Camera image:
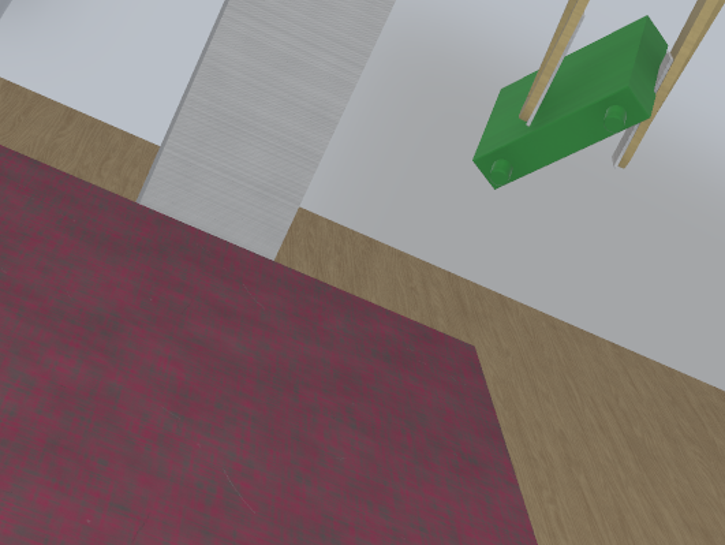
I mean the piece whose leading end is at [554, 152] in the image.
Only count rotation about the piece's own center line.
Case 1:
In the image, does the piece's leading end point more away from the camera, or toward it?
toward
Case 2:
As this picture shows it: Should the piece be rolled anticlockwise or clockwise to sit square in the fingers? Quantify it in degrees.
anticlockwise, 32°
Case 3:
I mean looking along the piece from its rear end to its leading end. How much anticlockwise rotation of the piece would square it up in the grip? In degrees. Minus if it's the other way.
-32
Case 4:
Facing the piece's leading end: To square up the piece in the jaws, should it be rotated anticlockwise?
yes
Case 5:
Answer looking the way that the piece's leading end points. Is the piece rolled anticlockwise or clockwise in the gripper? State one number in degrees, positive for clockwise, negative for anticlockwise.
-32
